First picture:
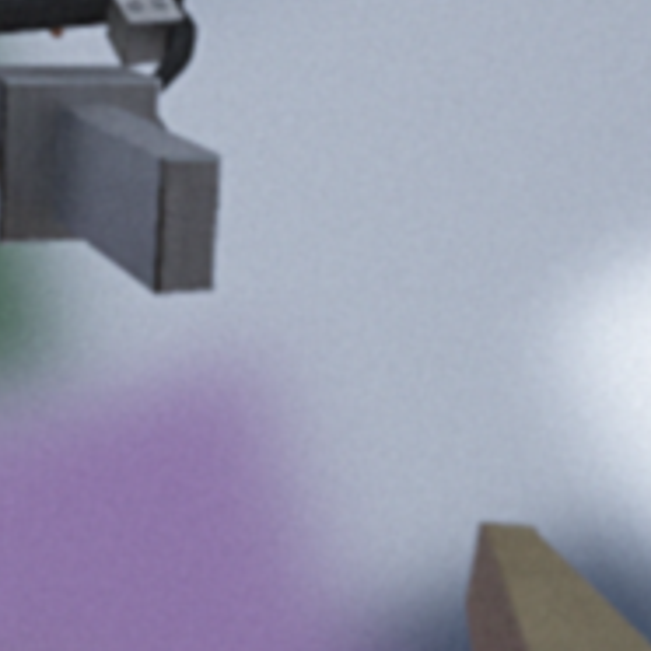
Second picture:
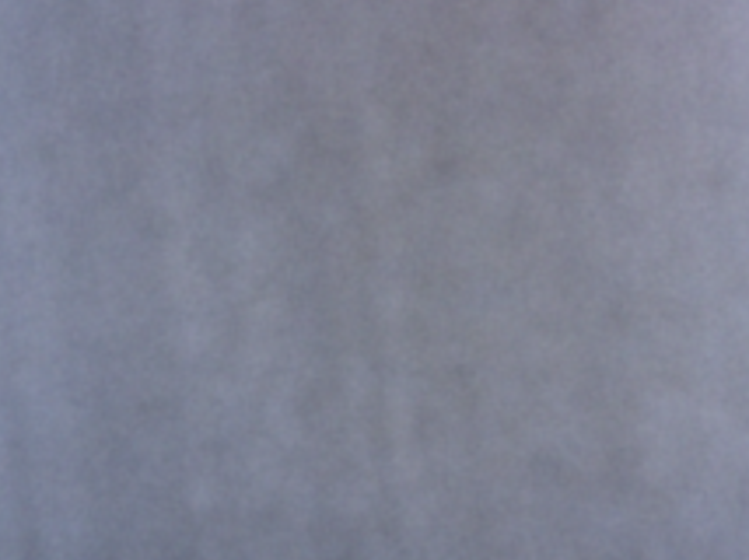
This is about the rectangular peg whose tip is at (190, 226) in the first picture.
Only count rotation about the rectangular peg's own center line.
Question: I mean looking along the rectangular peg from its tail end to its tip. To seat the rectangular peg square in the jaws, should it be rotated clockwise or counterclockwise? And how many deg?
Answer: Clockwise, 5.6 degrees

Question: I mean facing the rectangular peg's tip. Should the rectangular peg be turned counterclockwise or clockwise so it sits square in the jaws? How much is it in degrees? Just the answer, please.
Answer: Counterclockwise, 5.6 degrees

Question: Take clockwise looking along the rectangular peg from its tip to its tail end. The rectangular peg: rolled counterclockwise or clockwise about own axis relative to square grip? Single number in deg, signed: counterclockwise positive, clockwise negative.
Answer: -5.6

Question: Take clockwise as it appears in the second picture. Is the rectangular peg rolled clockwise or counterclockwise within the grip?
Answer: Counterclockwise

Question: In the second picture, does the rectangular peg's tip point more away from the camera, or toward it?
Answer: Away
